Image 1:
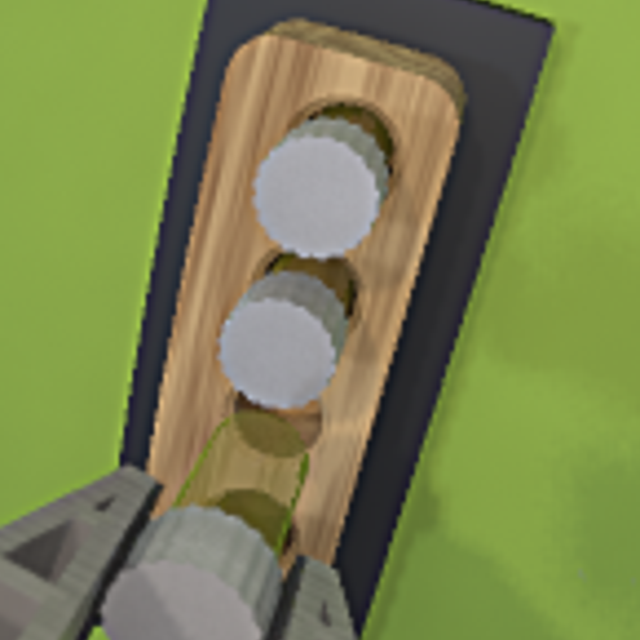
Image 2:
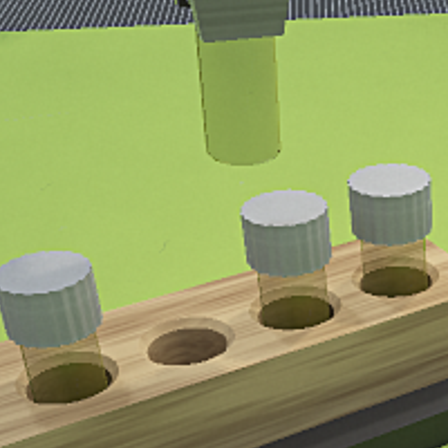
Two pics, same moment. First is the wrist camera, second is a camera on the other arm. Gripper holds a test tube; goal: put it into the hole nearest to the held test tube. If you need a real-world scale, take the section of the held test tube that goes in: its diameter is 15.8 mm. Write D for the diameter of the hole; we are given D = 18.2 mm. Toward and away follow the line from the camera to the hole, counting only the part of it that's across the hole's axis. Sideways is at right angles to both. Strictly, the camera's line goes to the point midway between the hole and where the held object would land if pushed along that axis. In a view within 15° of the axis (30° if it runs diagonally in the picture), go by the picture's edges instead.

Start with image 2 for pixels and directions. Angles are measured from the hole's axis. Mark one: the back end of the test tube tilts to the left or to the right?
right

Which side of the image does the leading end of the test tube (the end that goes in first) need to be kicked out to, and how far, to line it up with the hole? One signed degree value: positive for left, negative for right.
-3°

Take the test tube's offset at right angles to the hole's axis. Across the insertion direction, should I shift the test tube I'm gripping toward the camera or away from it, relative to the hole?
I should shift it toward the camera.

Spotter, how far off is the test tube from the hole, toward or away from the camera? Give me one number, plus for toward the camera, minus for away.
-3.7 mm

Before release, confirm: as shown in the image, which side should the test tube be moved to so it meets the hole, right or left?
Left
